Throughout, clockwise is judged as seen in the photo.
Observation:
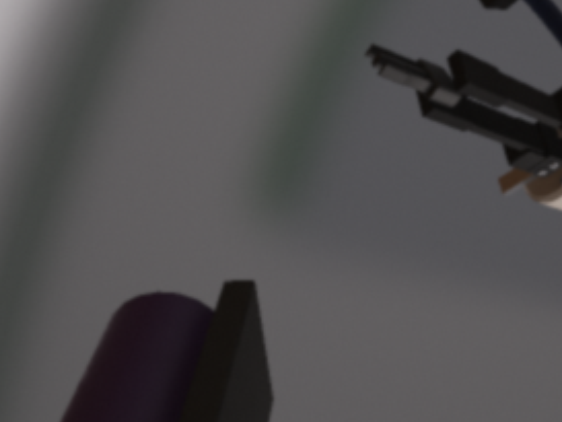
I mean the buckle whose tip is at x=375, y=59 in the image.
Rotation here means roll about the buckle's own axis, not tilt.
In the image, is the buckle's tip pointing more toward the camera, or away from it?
Toward

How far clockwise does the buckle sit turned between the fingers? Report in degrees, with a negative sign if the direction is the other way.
-18
